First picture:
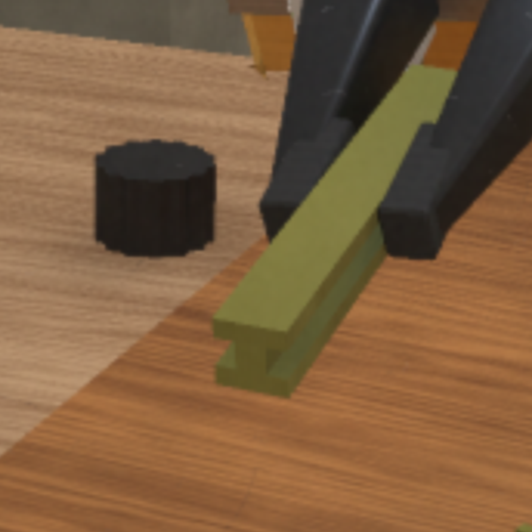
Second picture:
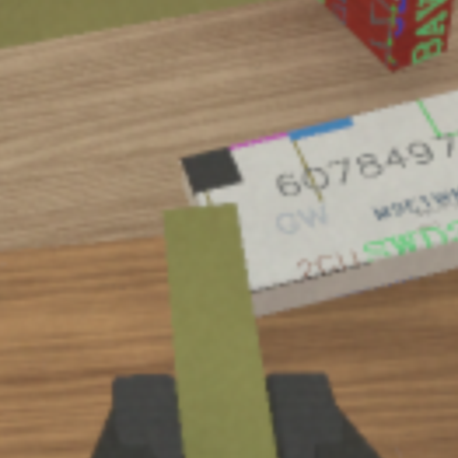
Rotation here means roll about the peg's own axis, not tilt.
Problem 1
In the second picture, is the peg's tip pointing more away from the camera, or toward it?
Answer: Away
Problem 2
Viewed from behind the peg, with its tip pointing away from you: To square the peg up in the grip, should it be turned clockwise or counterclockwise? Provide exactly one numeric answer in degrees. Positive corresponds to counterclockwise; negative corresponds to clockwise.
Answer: -6
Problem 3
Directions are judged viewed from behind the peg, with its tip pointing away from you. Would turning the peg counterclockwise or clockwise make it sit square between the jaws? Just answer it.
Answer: Clockwise
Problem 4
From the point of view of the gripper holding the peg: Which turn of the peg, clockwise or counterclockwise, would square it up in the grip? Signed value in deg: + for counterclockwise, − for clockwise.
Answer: -6
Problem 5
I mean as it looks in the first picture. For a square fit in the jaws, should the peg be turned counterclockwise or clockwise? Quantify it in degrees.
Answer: Counterclockwise, 6°
